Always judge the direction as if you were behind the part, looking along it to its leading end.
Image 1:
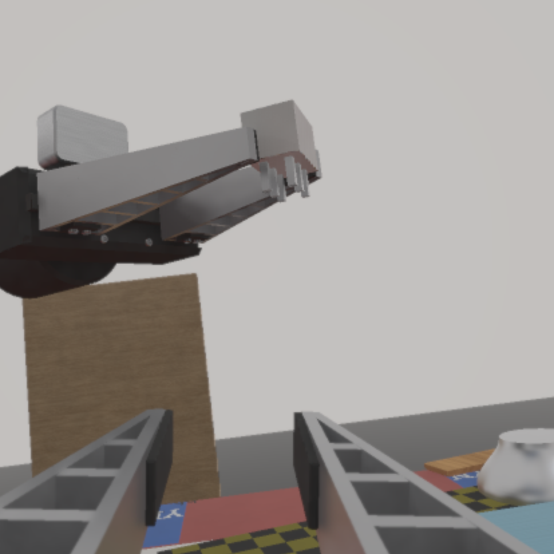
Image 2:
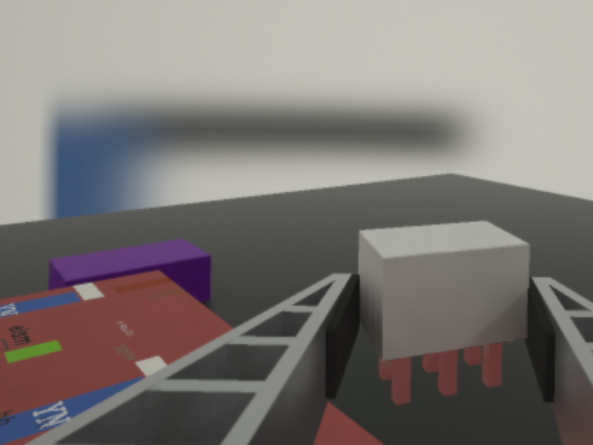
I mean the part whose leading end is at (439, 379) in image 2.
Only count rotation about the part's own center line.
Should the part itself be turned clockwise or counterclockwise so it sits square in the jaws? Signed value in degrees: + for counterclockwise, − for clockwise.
-21
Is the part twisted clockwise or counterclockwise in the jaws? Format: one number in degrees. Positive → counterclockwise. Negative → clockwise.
21
